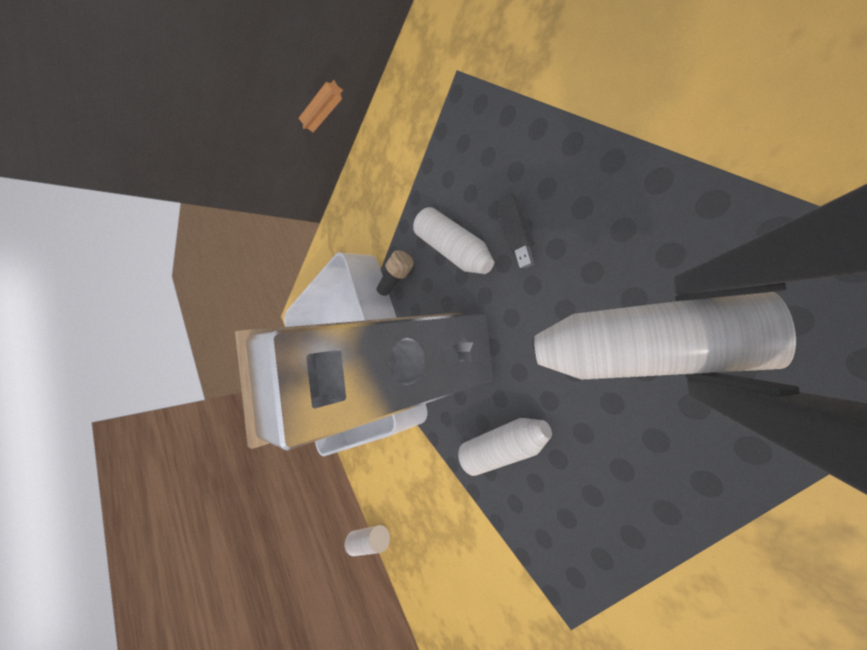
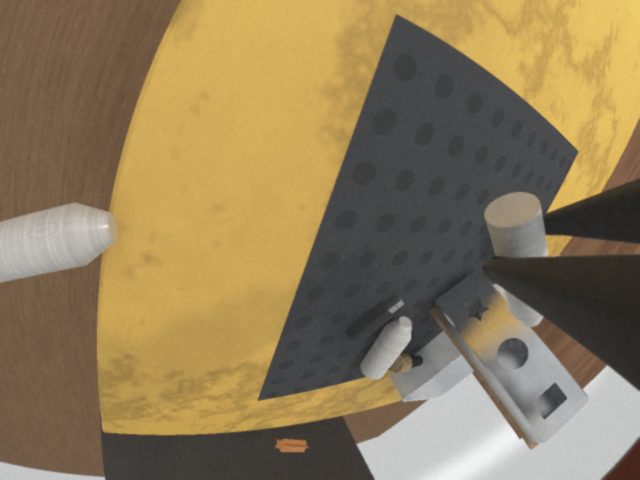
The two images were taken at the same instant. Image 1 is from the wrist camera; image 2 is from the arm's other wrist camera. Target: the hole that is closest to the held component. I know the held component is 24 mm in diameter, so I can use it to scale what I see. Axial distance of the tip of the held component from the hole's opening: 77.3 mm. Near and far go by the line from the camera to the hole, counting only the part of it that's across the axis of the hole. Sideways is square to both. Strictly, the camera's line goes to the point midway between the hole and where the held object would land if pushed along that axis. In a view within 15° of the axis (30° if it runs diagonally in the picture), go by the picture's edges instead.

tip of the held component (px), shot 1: (536, 349)
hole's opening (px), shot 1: (408, 361)
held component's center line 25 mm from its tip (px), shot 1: (609, 343)
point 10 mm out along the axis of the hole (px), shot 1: (420, 361)
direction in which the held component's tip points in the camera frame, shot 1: [-0.92, 0.12, 0.38]
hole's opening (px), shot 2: (513, 353)
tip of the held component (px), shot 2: (531, 318)
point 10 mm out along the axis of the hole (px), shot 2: (515, 349)
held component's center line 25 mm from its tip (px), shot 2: (527, 286)
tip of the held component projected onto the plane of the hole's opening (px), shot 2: (509, 358)
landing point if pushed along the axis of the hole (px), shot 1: (405, 353)
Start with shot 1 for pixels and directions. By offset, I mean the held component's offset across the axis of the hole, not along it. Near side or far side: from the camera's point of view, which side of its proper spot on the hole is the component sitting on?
Near side
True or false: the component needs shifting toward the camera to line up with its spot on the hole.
False
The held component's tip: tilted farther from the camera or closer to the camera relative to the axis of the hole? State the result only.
closer
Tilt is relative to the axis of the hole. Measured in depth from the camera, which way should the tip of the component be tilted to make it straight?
Away from the camera
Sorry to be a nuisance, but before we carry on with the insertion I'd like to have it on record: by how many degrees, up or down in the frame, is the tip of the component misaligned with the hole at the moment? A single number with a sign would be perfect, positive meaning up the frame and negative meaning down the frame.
-4°
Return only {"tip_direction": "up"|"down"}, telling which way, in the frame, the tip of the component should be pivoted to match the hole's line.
{"tip_direction": "up"}
